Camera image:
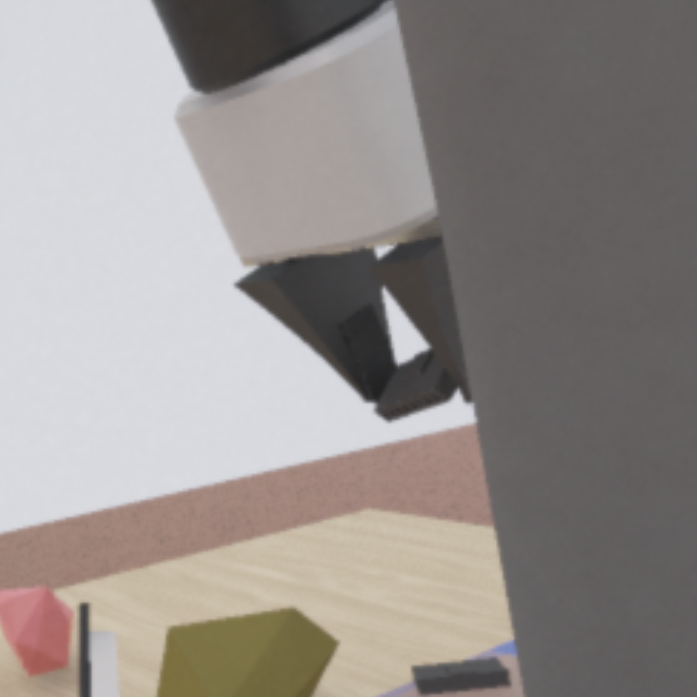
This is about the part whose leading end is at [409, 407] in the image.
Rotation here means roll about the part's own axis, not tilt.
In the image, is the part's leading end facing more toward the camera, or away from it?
toward

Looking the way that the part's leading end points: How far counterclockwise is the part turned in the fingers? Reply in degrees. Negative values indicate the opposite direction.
-19
